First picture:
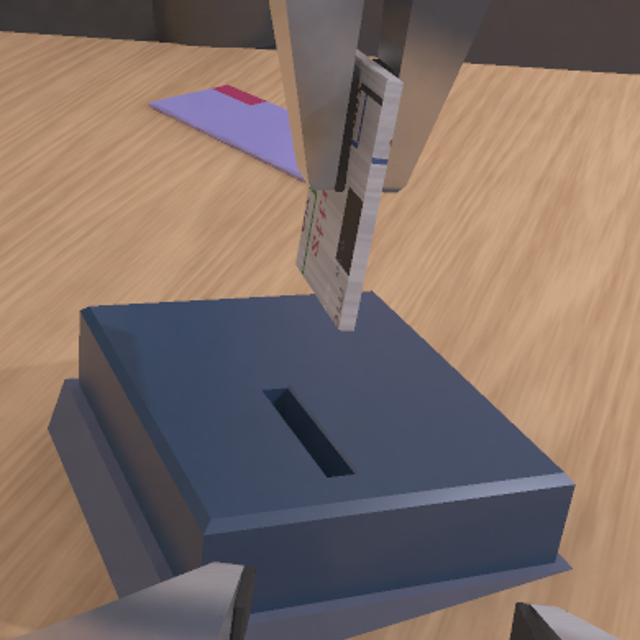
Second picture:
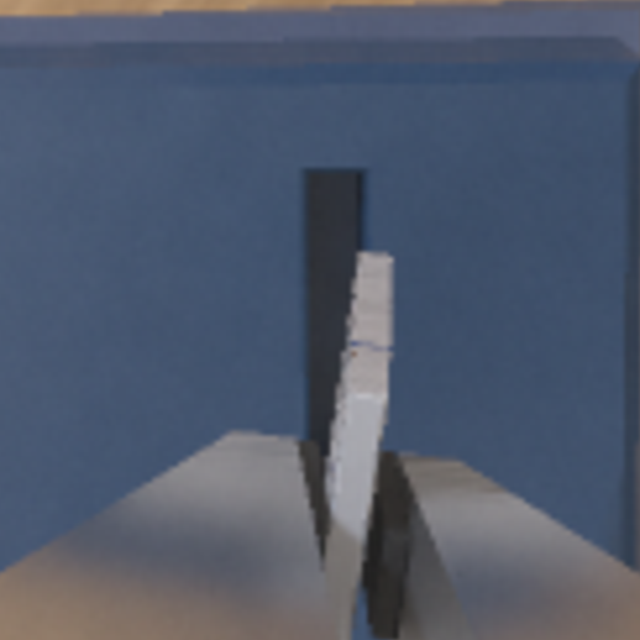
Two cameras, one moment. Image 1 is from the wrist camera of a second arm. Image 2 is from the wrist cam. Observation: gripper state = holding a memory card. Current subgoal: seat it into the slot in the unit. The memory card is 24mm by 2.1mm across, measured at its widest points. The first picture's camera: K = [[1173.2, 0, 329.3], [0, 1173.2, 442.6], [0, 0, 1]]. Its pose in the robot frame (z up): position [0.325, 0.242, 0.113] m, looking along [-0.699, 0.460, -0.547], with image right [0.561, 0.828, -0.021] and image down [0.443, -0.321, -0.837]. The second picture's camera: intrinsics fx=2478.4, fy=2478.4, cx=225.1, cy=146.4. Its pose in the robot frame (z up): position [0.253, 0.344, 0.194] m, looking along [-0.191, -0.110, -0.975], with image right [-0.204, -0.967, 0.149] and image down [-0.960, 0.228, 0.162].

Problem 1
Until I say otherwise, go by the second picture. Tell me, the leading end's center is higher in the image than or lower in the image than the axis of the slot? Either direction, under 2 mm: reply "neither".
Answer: neither

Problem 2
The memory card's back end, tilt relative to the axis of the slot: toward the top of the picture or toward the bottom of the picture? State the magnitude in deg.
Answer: 1 deg down

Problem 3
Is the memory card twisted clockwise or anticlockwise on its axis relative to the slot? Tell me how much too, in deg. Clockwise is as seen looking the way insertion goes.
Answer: 9 deg clockwise

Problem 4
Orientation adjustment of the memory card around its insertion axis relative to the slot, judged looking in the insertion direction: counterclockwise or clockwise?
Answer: counterclockwise

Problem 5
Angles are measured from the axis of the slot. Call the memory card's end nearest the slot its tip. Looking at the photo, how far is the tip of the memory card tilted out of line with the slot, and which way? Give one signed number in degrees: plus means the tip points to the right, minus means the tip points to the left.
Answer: 4°

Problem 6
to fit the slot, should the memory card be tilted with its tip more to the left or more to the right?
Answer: left
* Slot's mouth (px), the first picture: x=306, y=427
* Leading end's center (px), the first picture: x=322, y=297
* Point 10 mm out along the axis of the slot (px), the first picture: x=314, y=366
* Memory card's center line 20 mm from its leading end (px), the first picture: x=349, y=153
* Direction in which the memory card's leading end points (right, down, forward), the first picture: [-0.17, 0.88, 0.45]
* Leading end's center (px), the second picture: x=349, y=430
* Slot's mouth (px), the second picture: x=337, y=349
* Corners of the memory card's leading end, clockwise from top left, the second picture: x=359, y=250, x=392, y=255, x=339, y=605, x=307, y=600
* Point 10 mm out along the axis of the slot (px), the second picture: x=343, y=384
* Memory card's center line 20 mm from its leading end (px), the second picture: x=341, y=535
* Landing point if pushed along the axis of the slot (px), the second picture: x=336, y=352
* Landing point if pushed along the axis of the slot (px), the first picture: x=306, y=427
